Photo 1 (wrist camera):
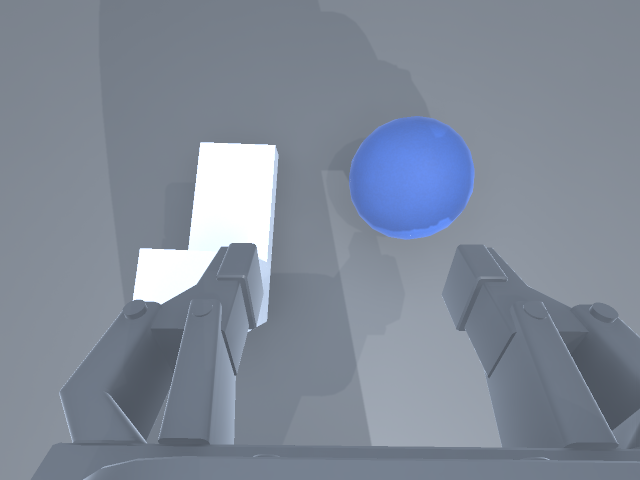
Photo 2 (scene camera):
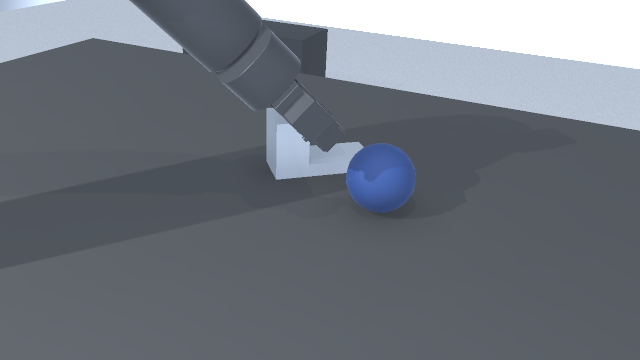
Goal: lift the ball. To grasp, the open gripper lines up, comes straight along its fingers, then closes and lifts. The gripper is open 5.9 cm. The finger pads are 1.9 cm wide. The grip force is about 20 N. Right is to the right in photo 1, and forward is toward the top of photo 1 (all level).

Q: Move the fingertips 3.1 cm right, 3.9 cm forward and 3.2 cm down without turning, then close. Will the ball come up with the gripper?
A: Yes.

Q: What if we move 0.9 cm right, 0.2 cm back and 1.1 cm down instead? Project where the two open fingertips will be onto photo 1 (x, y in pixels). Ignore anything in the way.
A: (293, 278) and (462, 279)

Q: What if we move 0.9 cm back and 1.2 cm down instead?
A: (266, 298) and (436, 299)

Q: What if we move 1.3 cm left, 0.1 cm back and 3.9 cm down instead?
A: (249, 277) and (383, 278)

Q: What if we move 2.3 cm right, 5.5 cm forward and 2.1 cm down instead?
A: (330, 139) and (474, 140)
